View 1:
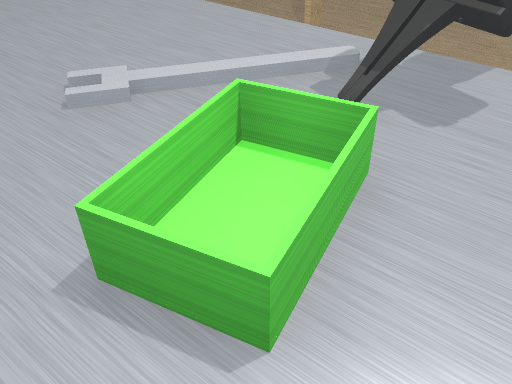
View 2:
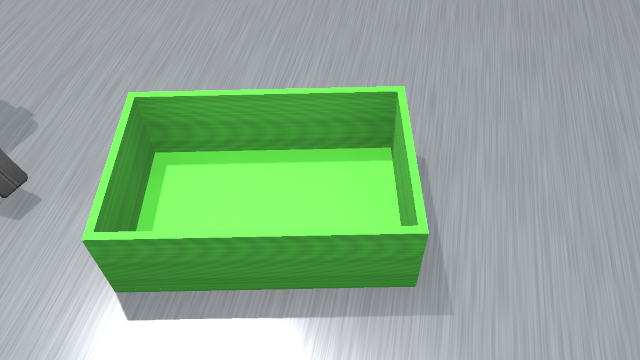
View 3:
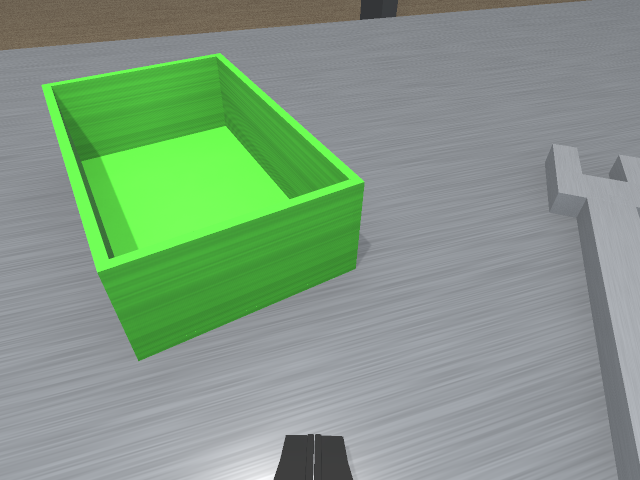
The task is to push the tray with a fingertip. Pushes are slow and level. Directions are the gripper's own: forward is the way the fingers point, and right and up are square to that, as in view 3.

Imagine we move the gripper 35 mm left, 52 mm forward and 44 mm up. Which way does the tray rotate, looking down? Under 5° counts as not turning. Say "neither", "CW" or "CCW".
neither
